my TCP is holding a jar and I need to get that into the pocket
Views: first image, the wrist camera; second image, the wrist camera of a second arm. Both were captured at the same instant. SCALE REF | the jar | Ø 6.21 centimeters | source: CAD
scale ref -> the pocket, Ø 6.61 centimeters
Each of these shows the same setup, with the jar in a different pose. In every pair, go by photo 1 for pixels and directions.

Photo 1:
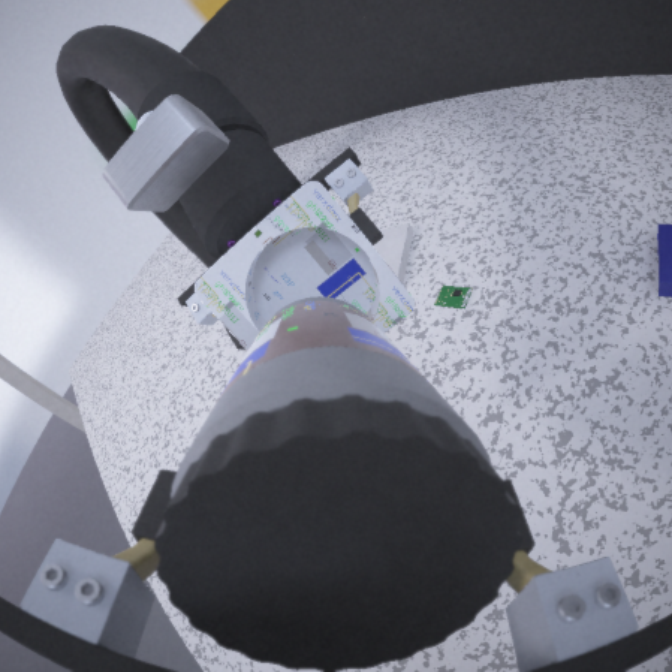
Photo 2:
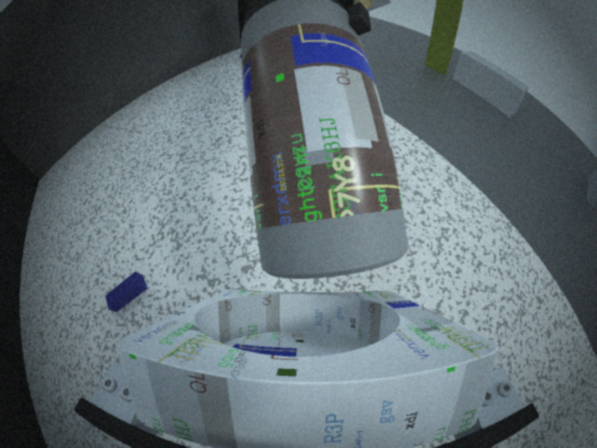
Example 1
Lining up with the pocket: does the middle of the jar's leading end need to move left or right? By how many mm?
6.4 mm left
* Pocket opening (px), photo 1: (312, 295)
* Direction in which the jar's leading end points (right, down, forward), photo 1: [-0.04, -0.14, 0.99]

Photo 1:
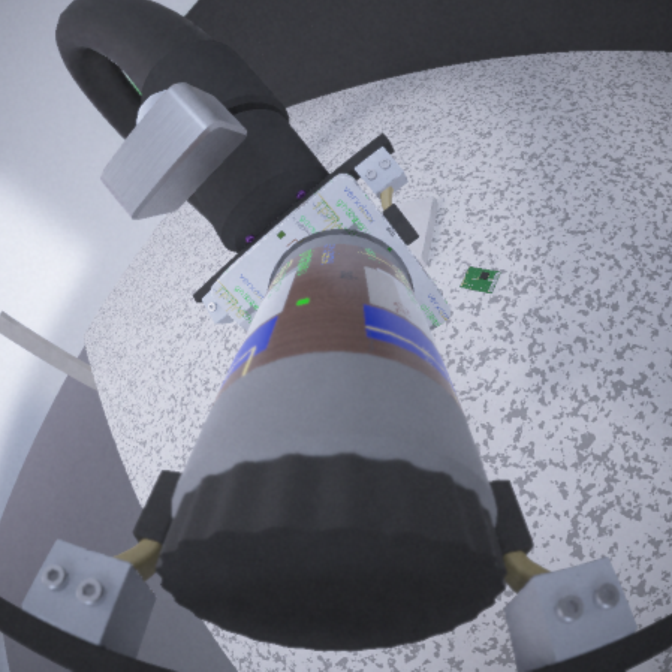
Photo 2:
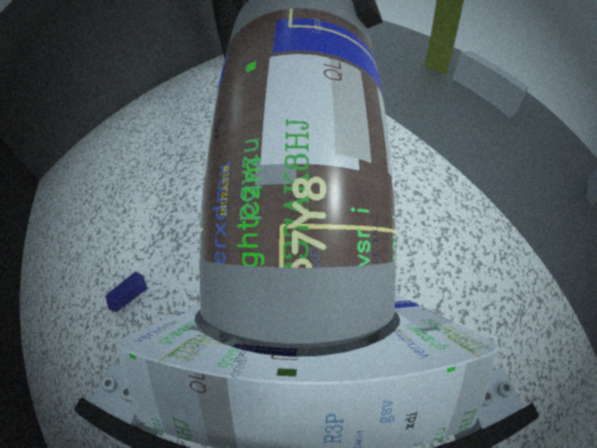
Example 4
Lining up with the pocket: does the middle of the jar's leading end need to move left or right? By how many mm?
0.0 mm
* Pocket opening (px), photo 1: (340, 301)
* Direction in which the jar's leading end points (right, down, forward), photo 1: [0.05, -0.41, 0.91]

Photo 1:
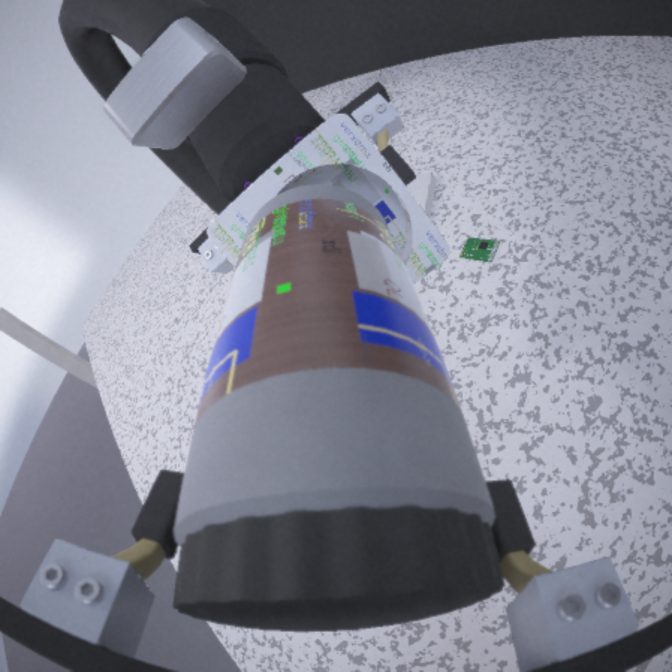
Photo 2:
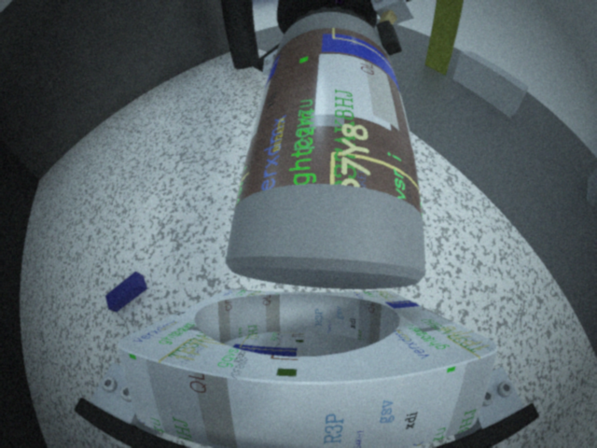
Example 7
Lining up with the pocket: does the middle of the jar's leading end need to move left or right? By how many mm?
8.1 mm right
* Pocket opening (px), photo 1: (337, 239)
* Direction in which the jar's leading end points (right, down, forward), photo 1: [-0.04, -0.60, 0.80]

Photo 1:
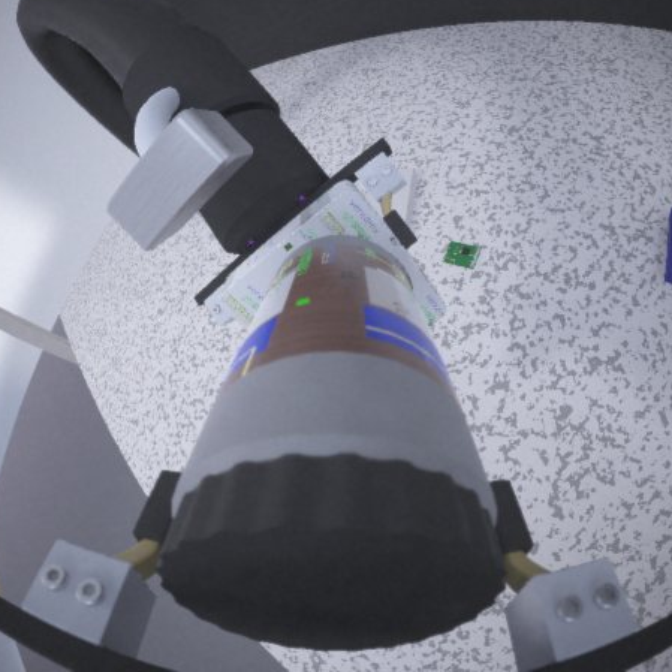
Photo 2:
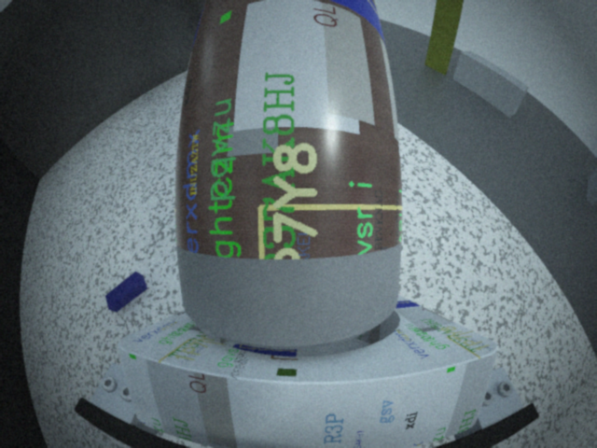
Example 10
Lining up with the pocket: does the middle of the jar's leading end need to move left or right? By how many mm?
1.8 mm right
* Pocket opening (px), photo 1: (345, 305)
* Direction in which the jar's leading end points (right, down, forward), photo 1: [0.05, -0.41, 0.91]
